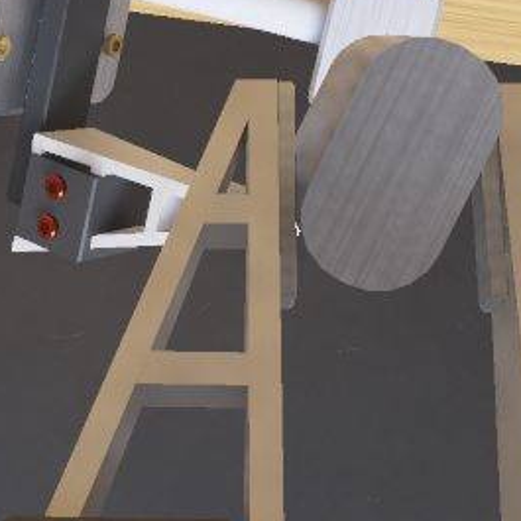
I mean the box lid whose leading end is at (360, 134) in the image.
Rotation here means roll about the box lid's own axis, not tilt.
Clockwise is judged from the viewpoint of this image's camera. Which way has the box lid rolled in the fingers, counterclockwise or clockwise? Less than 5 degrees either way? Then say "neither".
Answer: Clockwise

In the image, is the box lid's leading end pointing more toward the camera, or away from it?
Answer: Away
